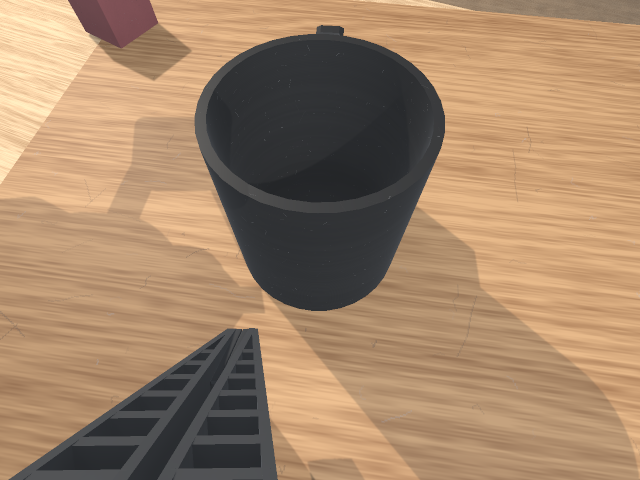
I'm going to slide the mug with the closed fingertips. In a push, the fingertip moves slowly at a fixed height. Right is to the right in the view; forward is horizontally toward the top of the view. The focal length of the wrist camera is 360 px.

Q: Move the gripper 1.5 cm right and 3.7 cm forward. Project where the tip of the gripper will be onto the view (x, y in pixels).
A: (289, 251)

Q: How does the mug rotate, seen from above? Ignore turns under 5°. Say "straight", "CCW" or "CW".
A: straight

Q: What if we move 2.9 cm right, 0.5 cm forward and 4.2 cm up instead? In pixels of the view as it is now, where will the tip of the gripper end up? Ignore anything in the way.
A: (327, 286)

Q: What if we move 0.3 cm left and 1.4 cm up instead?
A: (227, 332)

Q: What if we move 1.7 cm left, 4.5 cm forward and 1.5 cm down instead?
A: (222, 249)
